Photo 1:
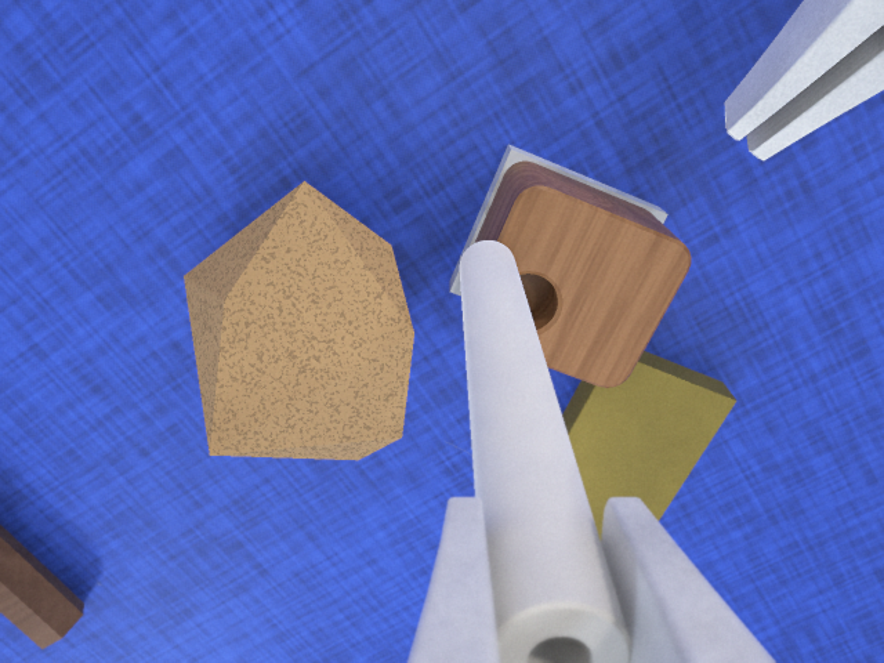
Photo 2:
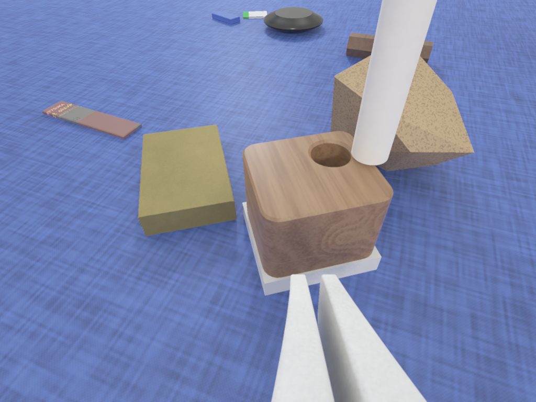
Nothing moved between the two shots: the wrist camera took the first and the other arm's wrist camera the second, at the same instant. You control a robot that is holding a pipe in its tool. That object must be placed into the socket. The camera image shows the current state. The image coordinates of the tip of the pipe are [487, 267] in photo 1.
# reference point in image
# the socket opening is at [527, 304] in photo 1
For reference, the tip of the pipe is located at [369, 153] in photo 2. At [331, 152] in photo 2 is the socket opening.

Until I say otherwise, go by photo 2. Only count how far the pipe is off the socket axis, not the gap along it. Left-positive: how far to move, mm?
16.2 mm
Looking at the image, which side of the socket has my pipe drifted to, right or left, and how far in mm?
Right, 16.2 mm
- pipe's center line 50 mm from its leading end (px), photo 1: [500, 339]
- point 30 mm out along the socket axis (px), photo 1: [540, 347]
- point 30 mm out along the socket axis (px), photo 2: [340, 88]
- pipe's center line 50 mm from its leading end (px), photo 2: [401, 29]
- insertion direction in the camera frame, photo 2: [0.01, 0.70, 0.71]
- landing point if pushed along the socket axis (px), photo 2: [369, 155]
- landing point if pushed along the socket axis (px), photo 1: [487, 266]
